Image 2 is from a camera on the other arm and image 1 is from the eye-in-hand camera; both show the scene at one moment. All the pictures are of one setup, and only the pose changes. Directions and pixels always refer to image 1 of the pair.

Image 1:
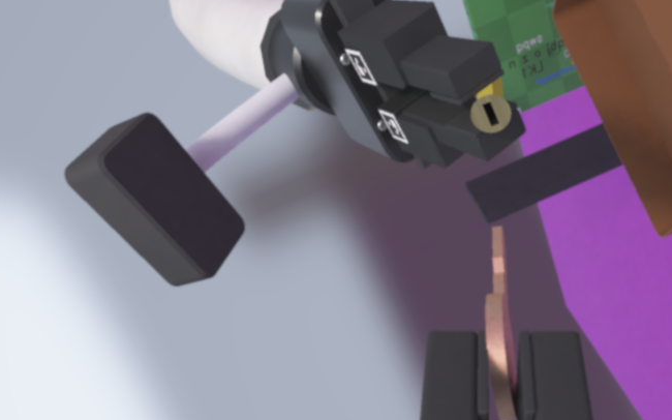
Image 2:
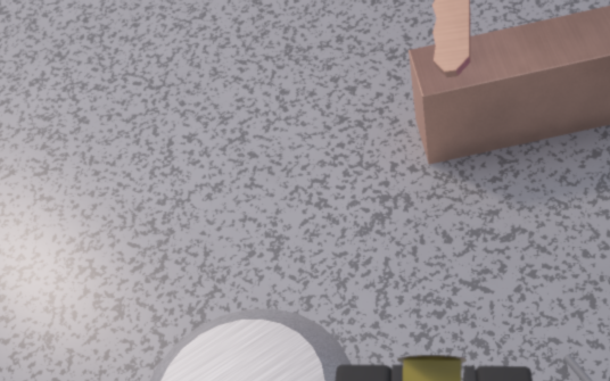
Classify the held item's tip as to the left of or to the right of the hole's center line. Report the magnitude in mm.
Right, 1.5 mm
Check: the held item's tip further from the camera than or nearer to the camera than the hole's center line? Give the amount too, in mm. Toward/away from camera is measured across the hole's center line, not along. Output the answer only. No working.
Further, 3.8 mm
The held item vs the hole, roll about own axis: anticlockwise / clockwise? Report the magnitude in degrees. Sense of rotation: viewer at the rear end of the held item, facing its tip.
Clockwise, 13.2°
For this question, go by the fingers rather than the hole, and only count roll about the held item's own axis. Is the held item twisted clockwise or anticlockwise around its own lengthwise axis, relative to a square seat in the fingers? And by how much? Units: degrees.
Anticlockwise, 9.3°

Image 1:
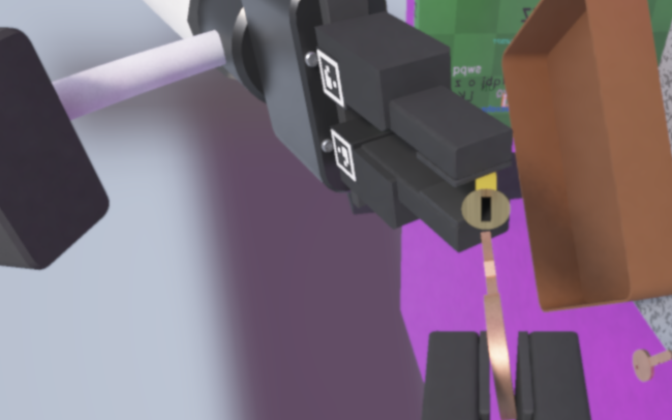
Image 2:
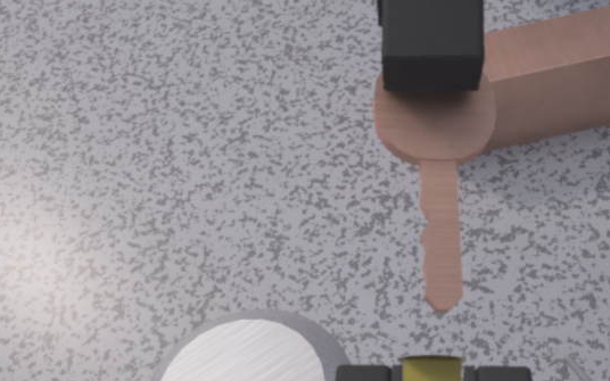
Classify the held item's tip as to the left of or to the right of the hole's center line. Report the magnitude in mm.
0.0 mm
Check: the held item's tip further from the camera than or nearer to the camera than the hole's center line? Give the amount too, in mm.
Further, 2.3 mm
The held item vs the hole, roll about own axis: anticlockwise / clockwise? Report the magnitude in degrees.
Anticlockwise, 7.6°
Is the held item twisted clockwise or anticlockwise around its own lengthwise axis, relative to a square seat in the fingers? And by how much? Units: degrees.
Anticlockwise, 7.7°

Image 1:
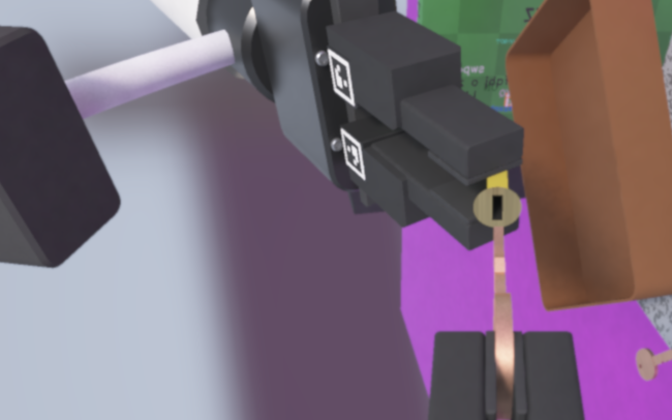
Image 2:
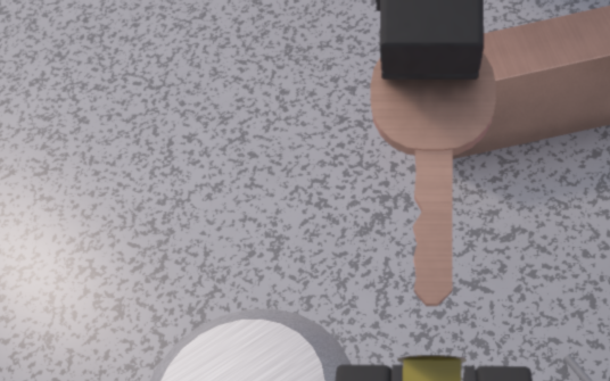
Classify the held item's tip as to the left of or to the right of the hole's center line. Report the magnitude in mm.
0.0 mm
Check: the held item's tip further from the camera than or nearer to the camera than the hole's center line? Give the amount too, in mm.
0.0 mm
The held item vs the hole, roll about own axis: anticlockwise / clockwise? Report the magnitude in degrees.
0.0°
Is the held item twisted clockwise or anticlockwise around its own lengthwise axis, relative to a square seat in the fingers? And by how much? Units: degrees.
0.0°

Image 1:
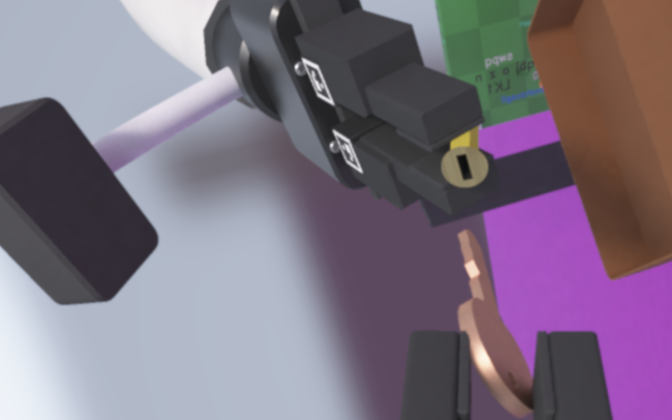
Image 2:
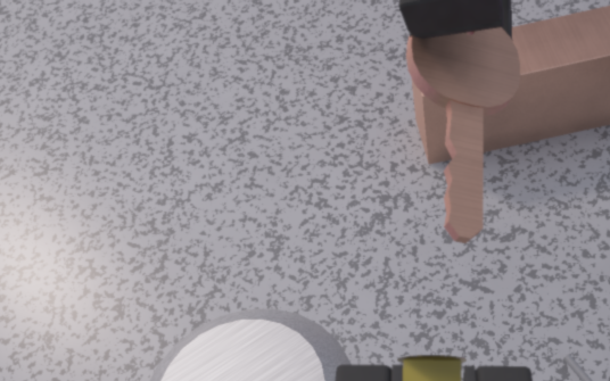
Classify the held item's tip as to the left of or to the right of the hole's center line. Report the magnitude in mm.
Right, 1.5 mm
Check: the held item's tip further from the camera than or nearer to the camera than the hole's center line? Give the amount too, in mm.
Further, 6.2 mm
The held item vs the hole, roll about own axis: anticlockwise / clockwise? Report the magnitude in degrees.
Anticlockwise, 18.3°
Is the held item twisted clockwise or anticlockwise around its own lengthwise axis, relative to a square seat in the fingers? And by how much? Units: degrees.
Anticlockwise, 31.8°
